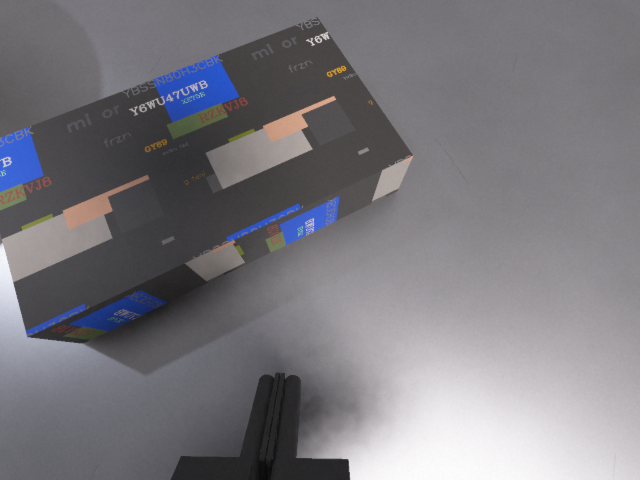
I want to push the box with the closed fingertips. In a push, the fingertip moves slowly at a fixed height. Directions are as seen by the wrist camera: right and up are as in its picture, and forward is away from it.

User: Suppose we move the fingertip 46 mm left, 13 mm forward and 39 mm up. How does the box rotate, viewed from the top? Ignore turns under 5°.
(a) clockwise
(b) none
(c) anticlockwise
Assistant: a

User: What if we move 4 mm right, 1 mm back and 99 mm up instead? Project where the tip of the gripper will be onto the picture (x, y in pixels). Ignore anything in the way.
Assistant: (295, 36)
